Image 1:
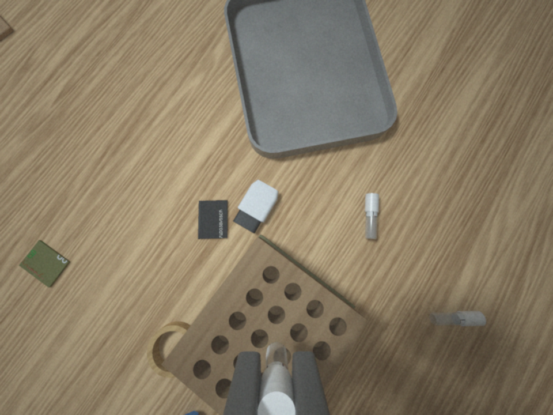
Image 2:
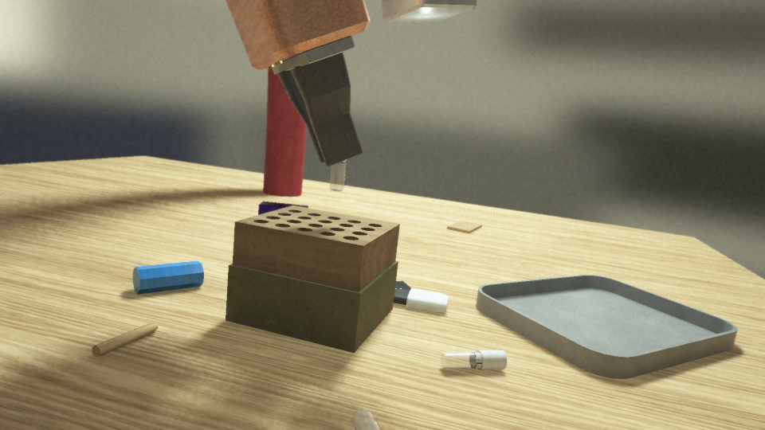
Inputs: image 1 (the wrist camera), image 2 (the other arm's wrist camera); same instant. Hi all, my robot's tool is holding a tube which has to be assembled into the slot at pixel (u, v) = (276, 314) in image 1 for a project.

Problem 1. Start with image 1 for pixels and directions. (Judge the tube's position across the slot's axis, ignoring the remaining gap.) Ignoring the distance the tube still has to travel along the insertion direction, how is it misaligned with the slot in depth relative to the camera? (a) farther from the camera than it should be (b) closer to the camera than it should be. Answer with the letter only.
a

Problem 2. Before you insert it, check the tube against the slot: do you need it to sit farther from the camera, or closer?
Closer
